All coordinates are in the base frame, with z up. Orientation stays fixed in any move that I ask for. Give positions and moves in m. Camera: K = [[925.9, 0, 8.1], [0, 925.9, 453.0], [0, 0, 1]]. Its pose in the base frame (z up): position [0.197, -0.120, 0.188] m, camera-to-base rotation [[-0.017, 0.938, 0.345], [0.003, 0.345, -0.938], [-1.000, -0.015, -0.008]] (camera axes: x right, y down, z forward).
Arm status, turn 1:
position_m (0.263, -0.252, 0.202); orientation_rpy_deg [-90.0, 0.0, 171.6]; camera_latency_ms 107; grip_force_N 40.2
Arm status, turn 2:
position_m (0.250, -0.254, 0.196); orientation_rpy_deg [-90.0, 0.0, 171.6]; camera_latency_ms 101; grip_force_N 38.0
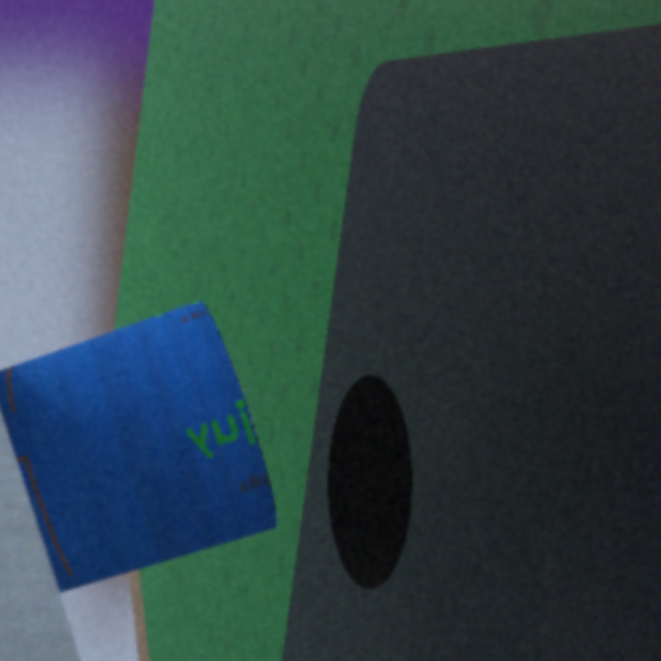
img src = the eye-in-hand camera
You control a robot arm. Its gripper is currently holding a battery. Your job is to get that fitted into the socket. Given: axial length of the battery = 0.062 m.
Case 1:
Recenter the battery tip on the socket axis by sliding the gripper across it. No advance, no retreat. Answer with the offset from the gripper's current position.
(0.017, -0.017, 0.000)
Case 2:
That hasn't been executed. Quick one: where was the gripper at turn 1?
(0.263, -0.252, 0.202)
